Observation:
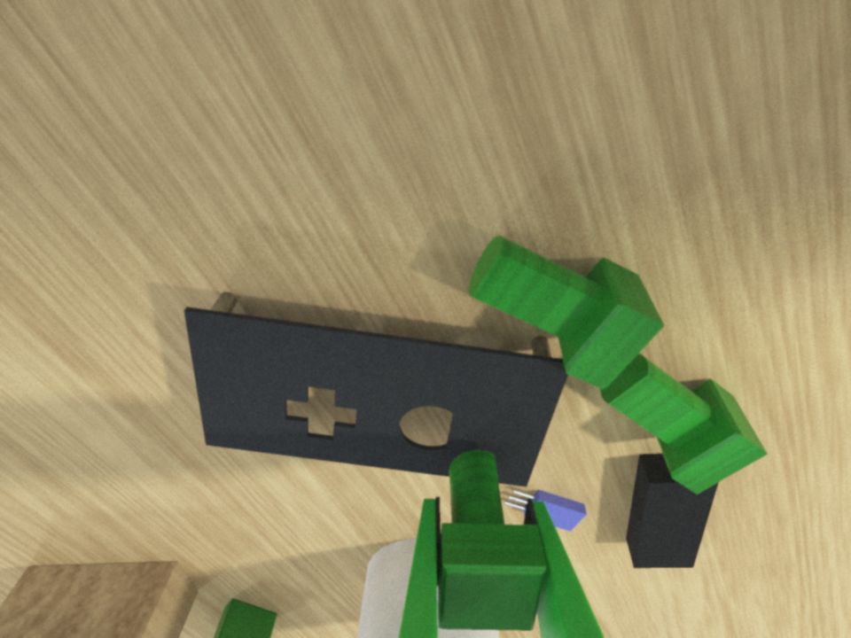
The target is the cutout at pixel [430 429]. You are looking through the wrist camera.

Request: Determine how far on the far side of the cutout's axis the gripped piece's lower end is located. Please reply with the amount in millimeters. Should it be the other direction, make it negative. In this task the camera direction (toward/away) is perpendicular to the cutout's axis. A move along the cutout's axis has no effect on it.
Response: 11.0
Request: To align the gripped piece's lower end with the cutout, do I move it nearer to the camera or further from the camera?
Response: Nearer
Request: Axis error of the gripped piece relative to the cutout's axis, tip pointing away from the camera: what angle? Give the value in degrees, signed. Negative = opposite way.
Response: 7
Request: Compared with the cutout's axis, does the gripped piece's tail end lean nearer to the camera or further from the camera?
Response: Nearer
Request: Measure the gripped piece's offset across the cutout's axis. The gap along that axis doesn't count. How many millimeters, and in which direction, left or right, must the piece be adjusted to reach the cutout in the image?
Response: 13.8 mm, left
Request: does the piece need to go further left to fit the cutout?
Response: yes
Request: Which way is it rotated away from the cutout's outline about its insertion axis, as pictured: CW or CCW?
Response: CCW
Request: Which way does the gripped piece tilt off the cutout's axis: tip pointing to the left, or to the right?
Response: Left
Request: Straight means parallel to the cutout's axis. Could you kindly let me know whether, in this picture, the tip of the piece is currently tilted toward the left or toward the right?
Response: The tip is tilted toward the left.
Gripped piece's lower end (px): [476, 471]
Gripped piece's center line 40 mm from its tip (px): [489, 597]
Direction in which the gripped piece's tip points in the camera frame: [0.00, -0.47, 0.88]
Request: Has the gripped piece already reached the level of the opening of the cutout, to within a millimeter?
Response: No
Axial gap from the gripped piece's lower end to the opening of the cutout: 5.6 mm
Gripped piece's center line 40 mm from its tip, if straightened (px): [479, 608]
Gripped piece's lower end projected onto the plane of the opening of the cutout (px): [476, 456]
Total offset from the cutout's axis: 17.7 mm
